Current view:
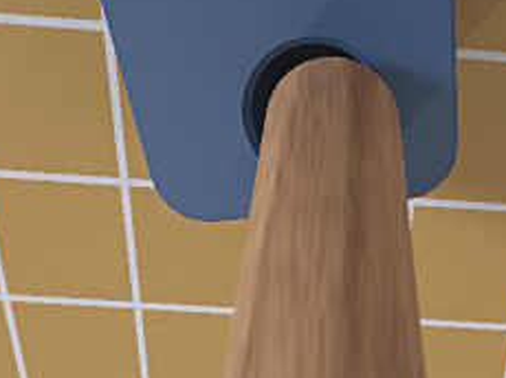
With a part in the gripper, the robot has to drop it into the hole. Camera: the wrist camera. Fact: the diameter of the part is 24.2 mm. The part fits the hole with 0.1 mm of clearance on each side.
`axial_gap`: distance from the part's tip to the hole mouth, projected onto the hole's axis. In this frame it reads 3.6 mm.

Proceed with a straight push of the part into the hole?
No. Swing the part's tail end 2 degrees towards the camera, pivoting on its tip. Shift the part 3.1 mm left. Then push it straight in.

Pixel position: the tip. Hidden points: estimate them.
(332, 122)

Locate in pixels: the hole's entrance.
(316, 115)

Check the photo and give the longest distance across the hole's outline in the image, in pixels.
133

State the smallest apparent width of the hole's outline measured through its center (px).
129

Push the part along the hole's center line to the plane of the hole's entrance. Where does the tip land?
(332, 114)
